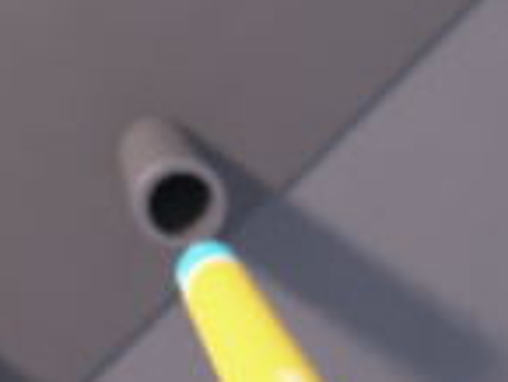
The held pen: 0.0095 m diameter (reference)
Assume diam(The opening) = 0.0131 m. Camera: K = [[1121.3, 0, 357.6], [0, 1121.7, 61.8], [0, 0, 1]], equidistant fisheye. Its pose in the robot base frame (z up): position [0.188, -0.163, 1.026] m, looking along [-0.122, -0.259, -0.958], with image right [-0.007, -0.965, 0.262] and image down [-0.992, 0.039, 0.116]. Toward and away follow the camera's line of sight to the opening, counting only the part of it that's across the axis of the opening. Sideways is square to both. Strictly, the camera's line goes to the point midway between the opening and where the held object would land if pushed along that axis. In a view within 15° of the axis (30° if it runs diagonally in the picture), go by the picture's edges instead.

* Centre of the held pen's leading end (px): x=194, y=245
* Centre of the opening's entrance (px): x=181, y=205
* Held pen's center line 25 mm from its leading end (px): x=216, y=284
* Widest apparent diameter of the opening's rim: 70 px
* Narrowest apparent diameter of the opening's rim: 67 px
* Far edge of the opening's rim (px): x=195, y=235
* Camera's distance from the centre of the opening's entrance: 21.0 cm
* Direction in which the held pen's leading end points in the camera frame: [-0.27, -0.08, 0.96]
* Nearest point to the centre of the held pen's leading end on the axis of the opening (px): x=195, y=235
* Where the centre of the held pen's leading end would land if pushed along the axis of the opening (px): x=180, y=213
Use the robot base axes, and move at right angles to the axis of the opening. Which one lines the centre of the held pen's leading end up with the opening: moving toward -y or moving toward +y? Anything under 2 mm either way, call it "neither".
neither
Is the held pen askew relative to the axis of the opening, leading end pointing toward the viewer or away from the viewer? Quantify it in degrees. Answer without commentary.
2° away
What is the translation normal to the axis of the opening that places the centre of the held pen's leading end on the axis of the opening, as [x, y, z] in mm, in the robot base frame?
[1.6, -0.2, 0.0]
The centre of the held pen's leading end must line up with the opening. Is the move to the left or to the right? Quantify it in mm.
0.8 mm right
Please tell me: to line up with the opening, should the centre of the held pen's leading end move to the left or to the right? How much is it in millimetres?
0.8 mm right
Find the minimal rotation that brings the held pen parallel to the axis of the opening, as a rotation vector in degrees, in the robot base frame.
[0, -2, 0]
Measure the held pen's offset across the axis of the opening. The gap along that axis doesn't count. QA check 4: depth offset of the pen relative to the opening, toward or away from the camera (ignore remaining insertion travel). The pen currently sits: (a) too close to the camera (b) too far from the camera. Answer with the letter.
b
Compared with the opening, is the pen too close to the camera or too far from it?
Too far
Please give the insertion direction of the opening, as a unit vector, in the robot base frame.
[0.00, 0.00, -1.00]
